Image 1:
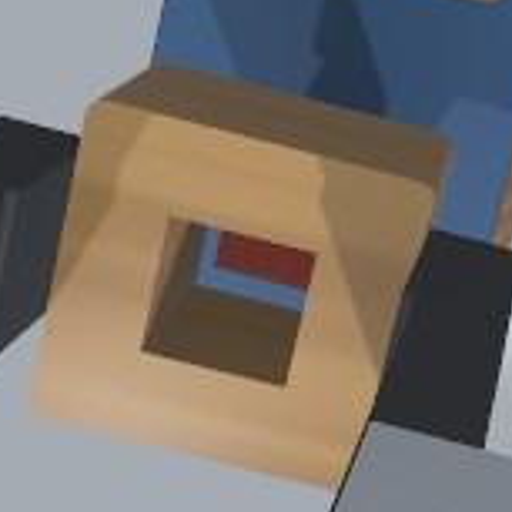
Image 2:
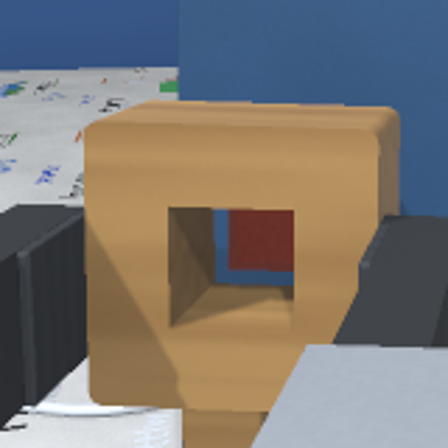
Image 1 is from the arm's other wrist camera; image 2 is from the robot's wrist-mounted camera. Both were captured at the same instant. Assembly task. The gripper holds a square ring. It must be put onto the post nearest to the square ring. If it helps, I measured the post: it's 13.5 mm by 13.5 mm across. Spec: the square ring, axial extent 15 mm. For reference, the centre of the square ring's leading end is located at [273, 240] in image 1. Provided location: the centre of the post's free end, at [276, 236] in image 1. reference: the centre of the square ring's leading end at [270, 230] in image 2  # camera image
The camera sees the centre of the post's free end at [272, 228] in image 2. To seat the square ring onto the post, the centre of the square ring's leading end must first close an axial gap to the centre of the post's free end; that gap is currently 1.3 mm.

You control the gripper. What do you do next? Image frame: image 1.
It's lined up and straight, so guide it straight on.
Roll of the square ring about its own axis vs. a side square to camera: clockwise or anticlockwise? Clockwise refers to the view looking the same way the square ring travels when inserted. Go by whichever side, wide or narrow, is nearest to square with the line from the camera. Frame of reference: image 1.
anticlockwise
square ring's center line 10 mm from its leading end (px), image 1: [244, 280]
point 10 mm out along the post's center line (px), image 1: [247, 274]
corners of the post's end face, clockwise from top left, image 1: [244, 187], [326, 208], [308, 284], [227, 263]
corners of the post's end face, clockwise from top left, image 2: [237, 192], [307, 194], [307, 263], [238, 261]
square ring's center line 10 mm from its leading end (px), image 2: [245, 256]
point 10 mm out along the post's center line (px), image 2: [249, 252]
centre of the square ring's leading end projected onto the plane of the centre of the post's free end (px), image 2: [272, 228]
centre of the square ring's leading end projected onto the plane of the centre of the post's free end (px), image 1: [276, 236]
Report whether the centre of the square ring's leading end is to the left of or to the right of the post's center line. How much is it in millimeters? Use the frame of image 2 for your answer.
0.0 mm
